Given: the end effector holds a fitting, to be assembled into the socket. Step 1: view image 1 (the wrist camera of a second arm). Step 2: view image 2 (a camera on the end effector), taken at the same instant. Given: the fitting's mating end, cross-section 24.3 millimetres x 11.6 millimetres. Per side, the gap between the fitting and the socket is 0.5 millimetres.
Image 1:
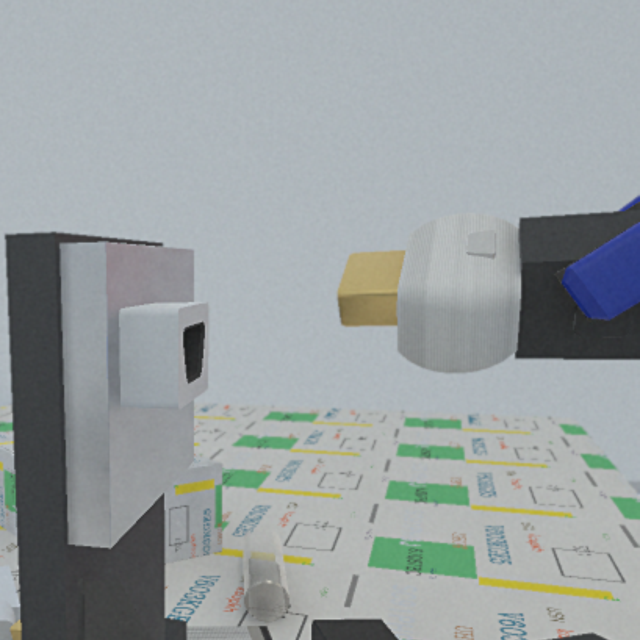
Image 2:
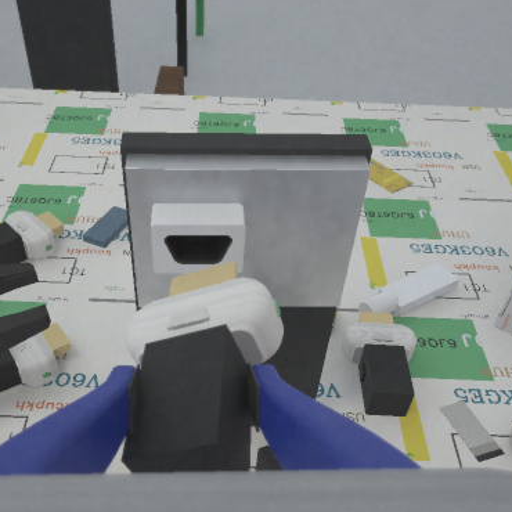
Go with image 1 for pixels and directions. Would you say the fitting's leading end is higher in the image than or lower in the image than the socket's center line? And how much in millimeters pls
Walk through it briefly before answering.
Tip at [344, 292], socket at [194, 352]
Gap along the axis ≈ 36.7 mm
Pushed straight in, it lands at [197, 294]
Its miss has a component of 57.5 px toward the top of the picture
Scale that way ≈ 3.86 px/mm
Offset = 57.5 / 3.86 = 14.9 mm
Answer: 14.9 mm higher
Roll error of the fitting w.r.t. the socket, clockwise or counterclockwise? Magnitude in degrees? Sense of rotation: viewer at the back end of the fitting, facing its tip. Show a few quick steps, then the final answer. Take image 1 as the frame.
Across its tip, its midline runs from [343, 271] to [345, 313]
Matched to the socket, that would run from [345, 269] to [344, 315]
So it's rolled about 23° counterclockwise
Answer: 23 degrees counterclockwise
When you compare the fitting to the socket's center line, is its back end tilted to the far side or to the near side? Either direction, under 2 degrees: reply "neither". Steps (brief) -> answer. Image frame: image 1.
If it were straight, the fitting would be seen about 88° from end-on
It's seen about 82° from end-on
Its back end leans 88 - 82 = 6° to the near side, so its tip points to the far side
Answer: near side
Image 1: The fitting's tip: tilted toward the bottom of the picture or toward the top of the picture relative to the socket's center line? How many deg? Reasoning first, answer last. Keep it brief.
Tip at [344, 292]
30 mm back along its center line: [480, 288]
If it were straight, that would be at [479, 290]
The difference has a component of 1.8 px toward the top of the picture
At about 4.37 px/mm, that's 1.8 / 4.37 = 0.4 mm
Its back end leans asin(0.4 / 30) = 1° that way, so its tip points toward the bottom of the picture
Answer: 1 degree down
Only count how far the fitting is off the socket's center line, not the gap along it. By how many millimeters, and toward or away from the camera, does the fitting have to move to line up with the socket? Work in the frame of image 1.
2.5 mm toward the camera.
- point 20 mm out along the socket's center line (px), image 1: [272, 353]
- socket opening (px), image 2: [198, 249]
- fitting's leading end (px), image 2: [209, 281]
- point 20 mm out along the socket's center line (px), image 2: [198, 282]
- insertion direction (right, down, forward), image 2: [-0.04, -0.73, 0.69]
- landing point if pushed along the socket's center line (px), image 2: [207, 219]
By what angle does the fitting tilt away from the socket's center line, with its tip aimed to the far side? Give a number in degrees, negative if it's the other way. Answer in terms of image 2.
1
